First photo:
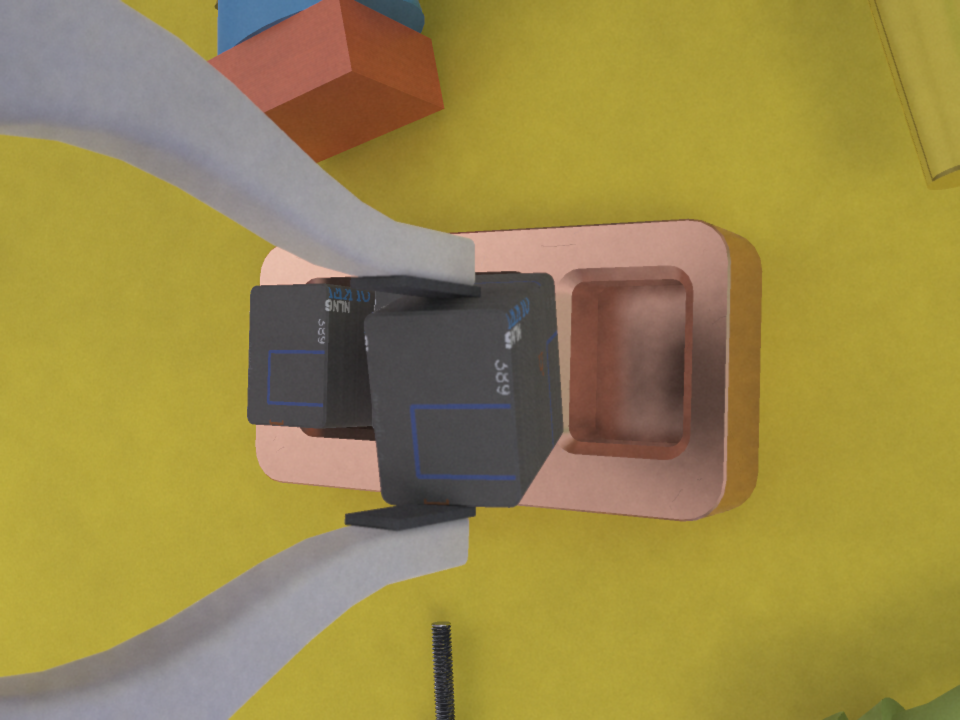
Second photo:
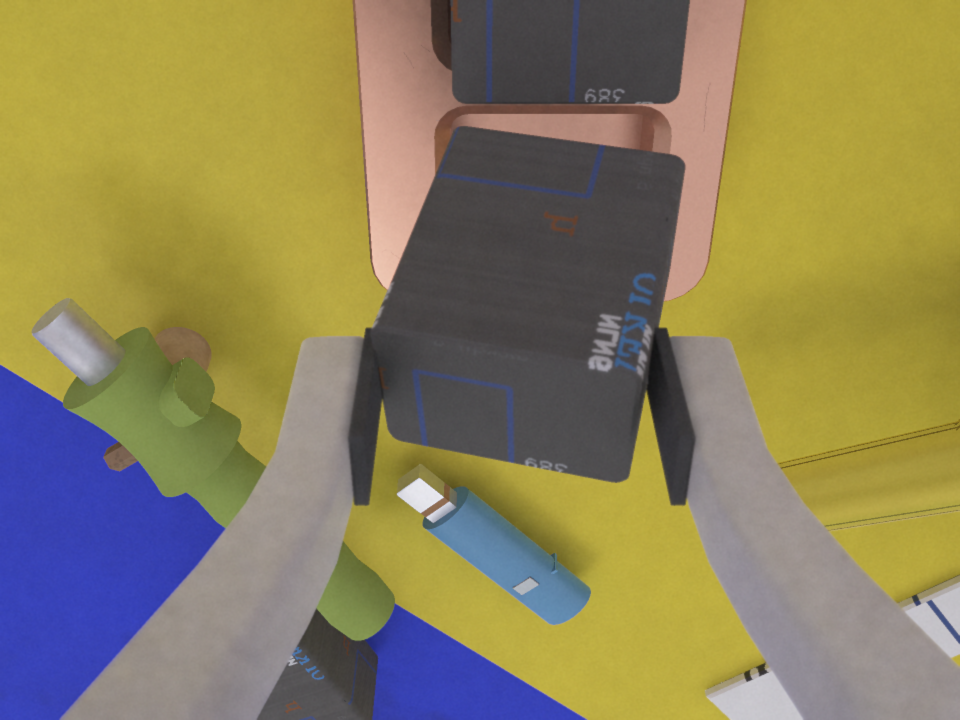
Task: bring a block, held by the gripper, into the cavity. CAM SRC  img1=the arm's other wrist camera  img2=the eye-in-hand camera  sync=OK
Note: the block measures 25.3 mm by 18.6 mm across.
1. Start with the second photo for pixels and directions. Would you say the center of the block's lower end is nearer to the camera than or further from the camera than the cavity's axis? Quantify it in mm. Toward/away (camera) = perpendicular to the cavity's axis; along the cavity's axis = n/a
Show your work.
The second photo: leading end at (565, 202), cavity at (550, 191)
The first photo: leading end at (498, 357), cavity at (620, 361)
Let g be the gap along the axis, d the offset away from the second photo's camera, and s the offset to the right in the second photo
s ≈ 1.6 mm
In the second photo it looks 1.4 mm out along the axis: 0.45 g + 0.89 d - 0.01 s = 1.4
In the first photo it looks 18.2 mm out along the axis: 0.41 g - 0.9 d + 0.18 s = 18.2
Solving: g = 22.4 mm, d = -9.7 mm
Answer: 9.7 mm nearer
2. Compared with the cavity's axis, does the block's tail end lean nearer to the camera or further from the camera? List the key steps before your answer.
Leading end at (565, 202)
20 mm back along its center line: (526, 334)
If it were straight, that would be at (578, 296)
The difference has a component of 38.9 px further from the camera
At about 8.4 px/mm, that's 38.9 / 8.4 = 4.6 mm
Its tail end leans asin(4.6 / 20) = 13° that way, so its leading end points nearer to the camera
Answer: Further
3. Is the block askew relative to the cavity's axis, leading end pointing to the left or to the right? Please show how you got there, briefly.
Leading end at (565, 202)
20 mm back along its center line: (526, 334)
If it were straight, that would be at (578, 296)
The difference has a component of 57.9 px to the left
At about 10.07 px/mm, that's 57.9 / 10.07 = 5.7 mm
Its tail end leans asin(5.7 / 20) = 17° that way, so its leading end points to the right
Answer: Right
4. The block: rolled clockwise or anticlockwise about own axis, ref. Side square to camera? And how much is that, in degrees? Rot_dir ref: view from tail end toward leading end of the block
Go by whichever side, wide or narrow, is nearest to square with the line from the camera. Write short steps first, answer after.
Across its leading end, its midline runs from (460, 186) to (674, 218)
Square to the camera, that would run from (461, 172) to (670, 232)
So it's rolled about 11° anticlockwise
Answer: 11° anticlockwise
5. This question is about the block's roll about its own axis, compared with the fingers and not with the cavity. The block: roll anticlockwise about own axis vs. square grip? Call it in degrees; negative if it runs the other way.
2
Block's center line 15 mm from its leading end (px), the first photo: (472, 382)
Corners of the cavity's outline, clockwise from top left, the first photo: (566, 280), (681, 277), (678, 448), (563, 441)
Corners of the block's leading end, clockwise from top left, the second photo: (456, 125), (683, 156), (665, 273), (464, 241)
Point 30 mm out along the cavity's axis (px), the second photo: (565, 312)
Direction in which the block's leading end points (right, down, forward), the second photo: [0.25, -0.76, 0.60]
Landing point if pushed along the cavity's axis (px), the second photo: (554, 122)
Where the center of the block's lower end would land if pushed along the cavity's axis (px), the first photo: (566, 360)
